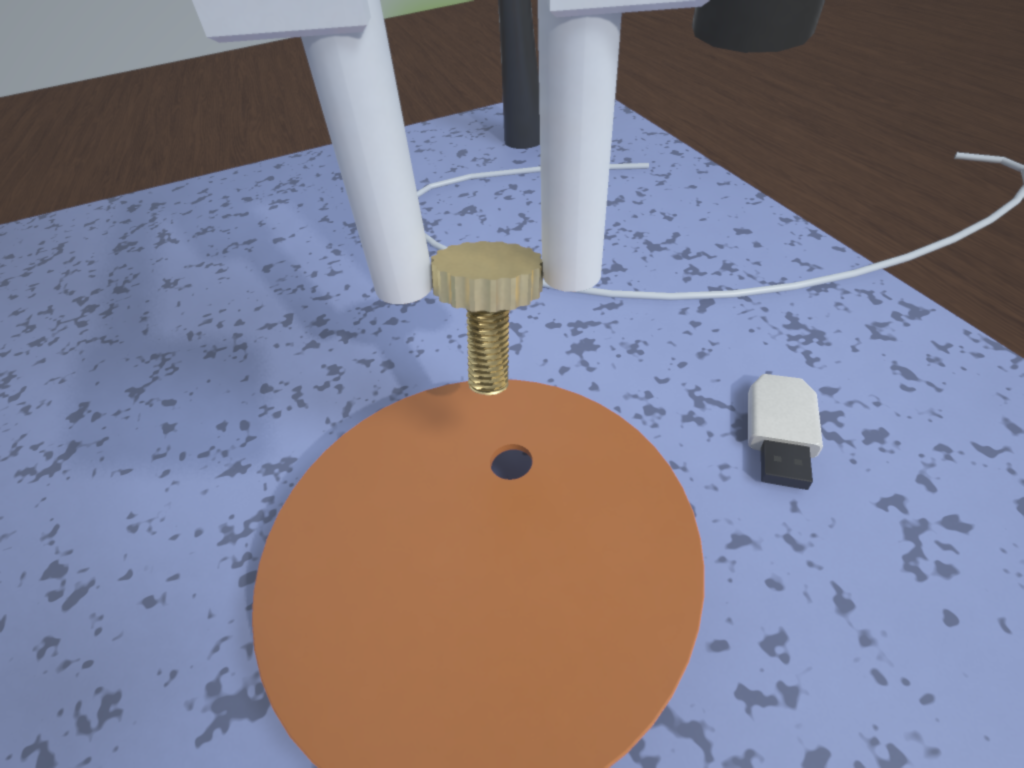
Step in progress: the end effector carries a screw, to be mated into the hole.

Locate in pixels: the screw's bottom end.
[488, 385]
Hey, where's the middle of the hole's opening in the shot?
[511, 461]
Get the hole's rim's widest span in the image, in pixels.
43 px
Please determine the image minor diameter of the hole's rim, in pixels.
35 px
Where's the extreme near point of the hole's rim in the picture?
[514, 479]
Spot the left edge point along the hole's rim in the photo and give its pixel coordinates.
[490, 465]
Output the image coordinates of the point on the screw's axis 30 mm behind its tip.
[487, 267]
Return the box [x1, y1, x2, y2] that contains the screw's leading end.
[468, 374, 507, 396]
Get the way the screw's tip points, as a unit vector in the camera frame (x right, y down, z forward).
[-0.02, 0.84, 0.54]
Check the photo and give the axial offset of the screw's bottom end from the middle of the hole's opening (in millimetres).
22.2 mm
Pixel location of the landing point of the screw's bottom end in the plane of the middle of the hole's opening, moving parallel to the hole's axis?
[498, 440]
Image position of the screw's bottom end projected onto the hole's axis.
[502, 406]
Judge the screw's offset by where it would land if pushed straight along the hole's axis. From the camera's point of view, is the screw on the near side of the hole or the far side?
The far side.
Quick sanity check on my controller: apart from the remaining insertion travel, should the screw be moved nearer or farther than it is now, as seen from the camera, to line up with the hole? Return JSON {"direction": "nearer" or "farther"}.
{"direction": "nearer"}
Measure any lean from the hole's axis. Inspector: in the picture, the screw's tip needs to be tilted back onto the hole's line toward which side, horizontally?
Right
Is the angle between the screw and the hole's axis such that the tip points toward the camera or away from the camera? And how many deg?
toward, 13°
